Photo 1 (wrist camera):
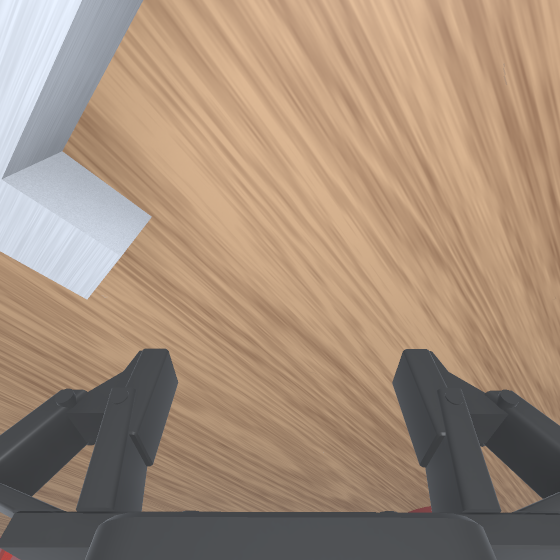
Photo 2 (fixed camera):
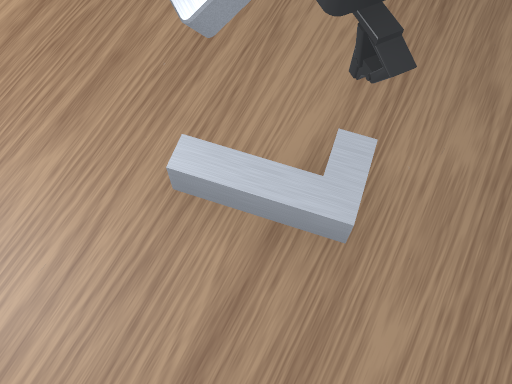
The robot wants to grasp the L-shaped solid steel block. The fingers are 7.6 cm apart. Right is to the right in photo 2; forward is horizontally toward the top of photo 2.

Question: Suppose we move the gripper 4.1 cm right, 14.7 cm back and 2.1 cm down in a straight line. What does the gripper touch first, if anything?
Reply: Nothing
